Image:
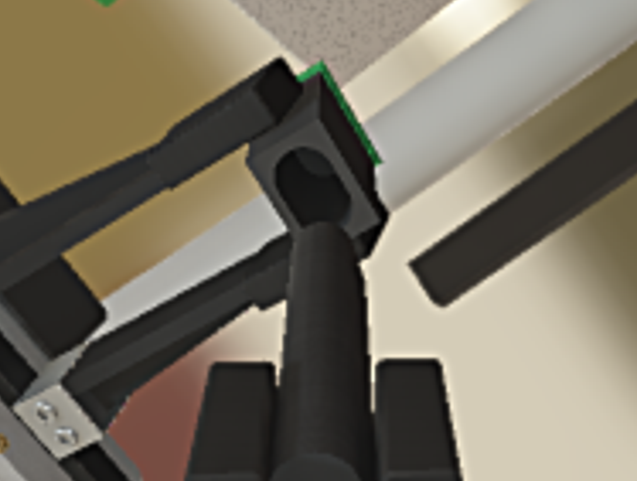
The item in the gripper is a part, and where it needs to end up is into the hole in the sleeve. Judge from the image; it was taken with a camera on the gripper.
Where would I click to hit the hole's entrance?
(313, 192)
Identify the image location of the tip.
(329, 269)
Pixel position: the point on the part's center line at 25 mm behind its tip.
(328, 325)
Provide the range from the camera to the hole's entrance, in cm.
23.4 cm
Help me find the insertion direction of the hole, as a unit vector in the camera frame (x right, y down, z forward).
[-0.01, -0.47, 0.89]
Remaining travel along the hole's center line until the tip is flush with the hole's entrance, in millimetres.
25.4 mm
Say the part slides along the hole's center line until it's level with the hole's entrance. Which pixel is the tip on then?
(329, 222)
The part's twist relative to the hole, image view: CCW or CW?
CW
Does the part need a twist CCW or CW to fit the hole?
It needs a 12.2° twist CCW.
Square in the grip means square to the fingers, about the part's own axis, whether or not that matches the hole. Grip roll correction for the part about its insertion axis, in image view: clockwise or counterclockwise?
clockwise
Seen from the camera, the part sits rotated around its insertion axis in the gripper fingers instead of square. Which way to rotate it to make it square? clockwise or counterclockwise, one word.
clockwise
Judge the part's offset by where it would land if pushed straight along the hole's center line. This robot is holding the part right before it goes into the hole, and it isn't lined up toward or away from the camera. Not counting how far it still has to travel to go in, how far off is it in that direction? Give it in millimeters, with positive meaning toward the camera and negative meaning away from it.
-5.8 mm
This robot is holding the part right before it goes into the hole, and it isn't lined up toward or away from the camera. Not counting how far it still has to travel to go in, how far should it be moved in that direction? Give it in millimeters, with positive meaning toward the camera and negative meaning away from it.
+5.8 mm
